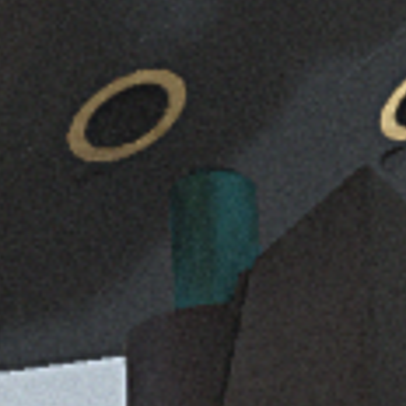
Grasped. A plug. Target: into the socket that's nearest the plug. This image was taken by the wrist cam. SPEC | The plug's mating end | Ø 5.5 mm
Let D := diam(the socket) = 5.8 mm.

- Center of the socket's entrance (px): [127, 116]
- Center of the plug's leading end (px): [212, 179]
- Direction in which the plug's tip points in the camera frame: [-0.05, -0.92, 0.38]
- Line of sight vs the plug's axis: 64°
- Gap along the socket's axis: 2.3 mm
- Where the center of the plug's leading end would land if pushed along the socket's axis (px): [195, 153]

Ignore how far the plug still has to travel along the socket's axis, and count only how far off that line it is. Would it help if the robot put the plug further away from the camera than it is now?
No

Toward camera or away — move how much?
7.9 mm toward the camera.

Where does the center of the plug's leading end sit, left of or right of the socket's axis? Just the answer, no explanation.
Right

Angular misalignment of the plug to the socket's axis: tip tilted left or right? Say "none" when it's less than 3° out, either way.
Right

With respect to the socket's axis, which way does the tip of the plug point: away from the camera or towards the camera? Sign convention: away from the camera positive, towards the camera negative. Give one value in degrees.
-1
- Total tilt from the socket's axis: 26°
